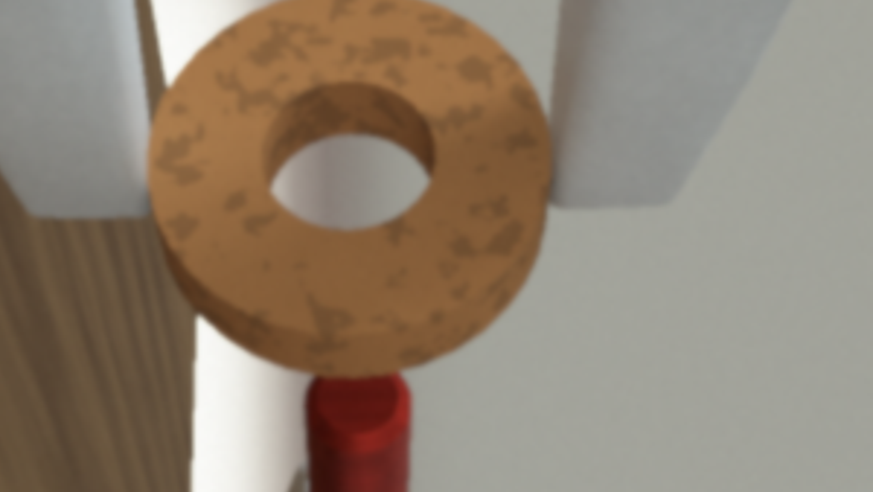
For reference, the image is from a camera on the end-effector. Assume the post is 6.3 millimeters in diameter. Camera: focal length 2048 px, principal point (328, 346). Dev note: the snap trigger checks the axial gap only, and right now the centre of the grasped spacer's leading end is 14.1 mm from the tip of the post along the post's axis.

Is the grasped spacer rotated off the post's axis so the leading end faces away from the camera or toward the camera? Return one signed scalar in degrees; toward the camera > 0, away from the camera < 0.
-2.4
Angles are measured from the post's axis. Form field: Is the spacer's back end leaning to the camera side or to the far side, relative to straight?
The back end leans 2.4° to the camera side.
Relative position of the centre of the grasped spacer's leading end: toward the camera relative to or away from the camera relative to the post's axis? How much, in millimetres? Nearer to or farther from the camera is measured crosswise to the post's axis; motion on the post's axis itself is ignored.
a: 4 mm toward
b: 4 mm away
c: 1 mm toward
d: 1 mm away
b
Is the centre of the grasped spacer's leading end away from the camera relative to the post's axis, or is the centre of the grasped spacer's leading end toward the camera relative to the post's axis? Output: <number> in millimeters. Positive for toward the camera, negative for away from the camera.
-4
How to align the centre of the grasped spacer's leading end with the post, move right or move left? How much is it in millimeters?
0 mm
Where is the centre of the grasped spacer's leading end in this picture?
(351, 205)
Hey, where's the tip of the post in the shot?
(357, 397)
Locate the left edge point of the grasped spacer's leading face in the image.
(158, 210)
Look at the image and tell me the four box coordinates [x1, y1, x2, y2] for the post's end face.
[317, 361, 398, 433]
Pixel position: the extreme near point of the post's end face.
(358, 433)
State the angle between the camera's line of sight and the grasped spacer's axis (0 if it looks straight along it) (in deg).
30.8°
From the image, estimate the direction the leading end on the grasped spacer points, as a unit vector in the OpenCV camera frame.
[0.04, 0.45, 0.89]
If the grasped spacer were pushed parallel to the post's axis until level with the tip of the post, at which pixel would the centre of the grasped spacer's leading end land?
(353, 337)
